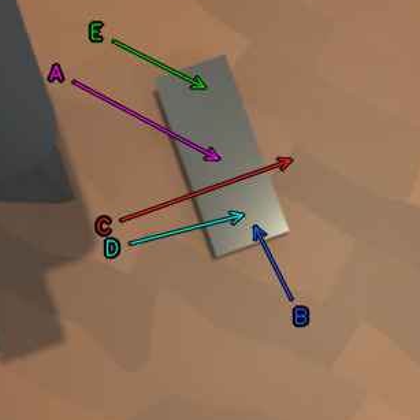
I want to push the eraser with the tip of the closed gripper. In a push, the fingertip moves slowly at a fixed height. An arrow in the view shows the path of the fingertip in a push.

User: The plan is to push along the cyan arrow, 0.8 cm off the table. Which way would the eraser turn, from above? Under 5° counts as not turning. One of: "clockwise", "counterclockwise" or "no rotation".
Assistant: counterclockwise
